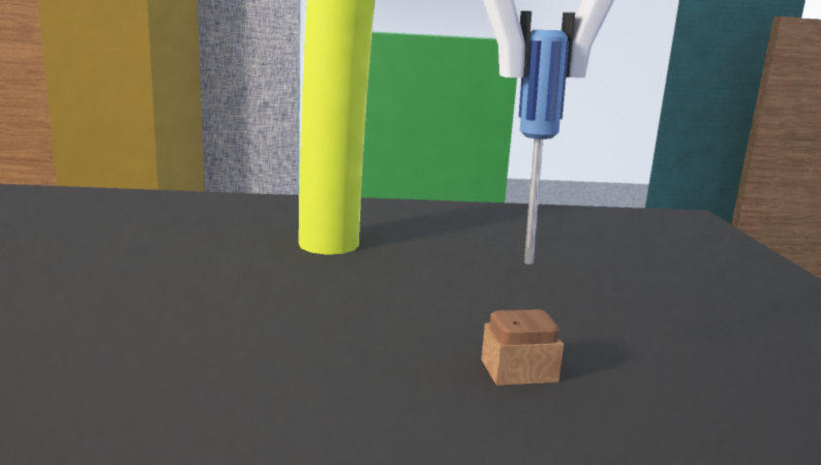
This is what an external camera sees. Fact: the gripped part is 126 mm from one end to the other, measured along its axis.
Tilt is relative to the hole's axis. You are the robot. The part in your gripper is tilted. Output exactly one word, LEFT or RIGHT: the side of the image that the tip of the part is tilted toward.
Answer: RIGHT

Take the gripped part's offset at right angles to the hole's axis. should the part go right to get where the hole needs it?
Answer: no

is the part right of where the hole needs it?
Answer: yes

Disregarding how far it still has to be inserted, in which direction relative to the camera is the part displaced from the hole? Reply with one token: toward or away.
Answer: toward

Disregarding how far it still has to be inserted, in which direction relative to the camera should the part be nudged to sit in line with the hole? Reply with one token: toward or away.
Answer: away
